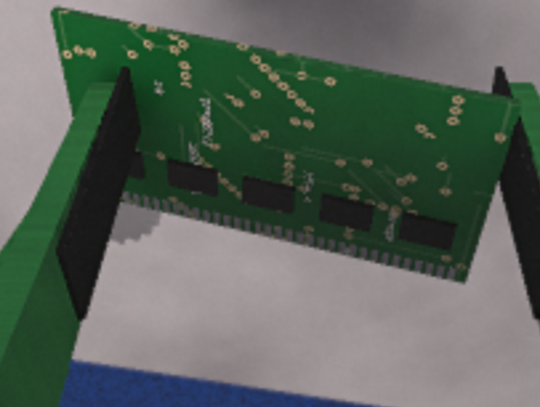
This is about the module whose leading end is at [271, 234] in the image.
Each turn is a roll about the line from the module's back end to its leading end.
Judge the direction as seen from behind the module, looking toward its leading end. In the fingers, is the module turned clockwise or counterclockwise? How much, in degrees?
13 degrees clockwise
